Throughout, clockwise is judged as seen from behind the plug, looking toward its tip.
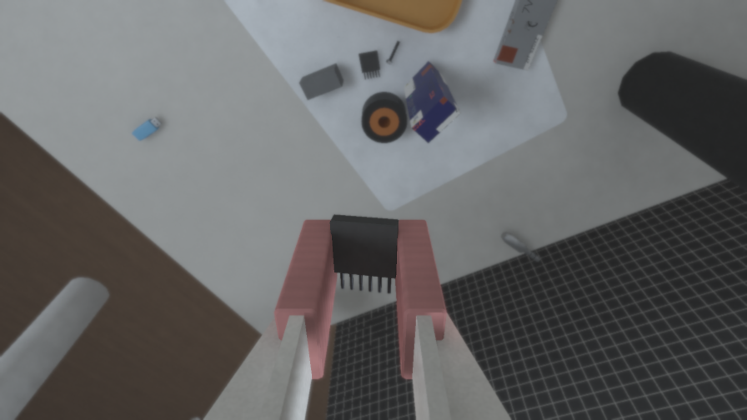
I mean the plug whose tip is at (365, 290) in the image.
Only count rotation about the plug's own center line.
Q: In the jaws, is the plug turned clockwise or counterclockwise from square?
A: Clockwise
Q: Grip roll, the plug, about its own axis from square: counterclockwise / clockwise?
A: Clockwise
